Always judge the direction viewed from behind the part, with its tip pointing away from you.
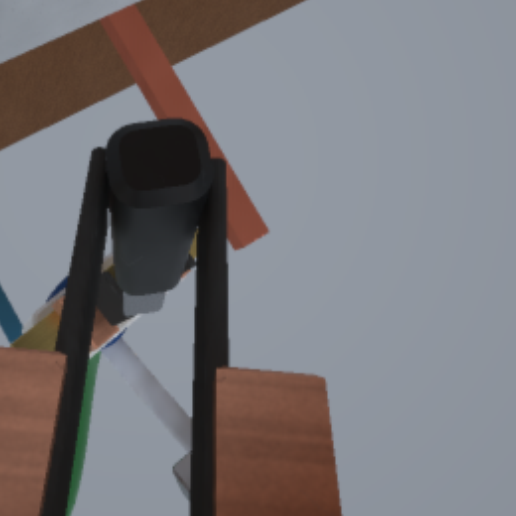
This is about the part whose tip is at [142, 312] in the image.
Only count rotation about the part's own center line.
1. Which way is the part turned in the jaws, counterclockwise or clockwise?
counterclockwise

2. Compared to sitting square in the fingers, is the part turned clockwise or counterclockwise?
counterclockwise
